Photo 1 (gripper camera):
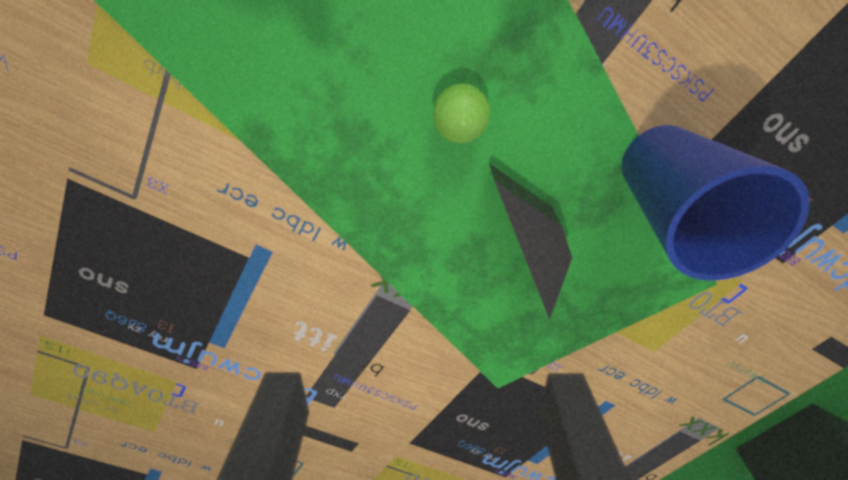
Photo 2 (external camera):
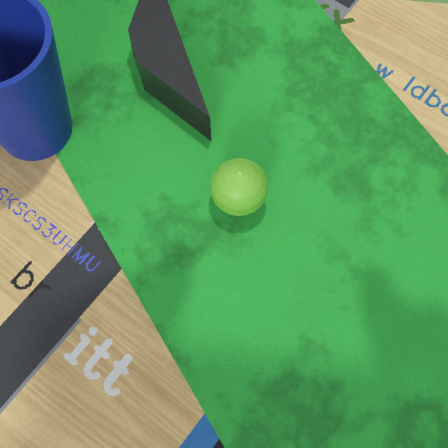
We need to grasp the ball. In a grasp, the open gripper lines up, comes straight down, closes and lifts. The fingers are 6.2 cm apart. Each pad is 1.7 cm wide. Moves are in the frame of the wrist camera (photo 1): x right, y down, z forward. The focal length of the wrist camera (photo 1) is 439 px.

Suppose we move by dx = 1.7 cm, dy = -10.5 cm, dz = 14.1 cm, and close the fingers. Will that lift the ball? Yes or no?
Yes

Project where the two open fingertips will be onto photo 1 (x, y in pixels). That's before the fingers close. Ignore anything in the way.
(400, 129) and (506, 129)
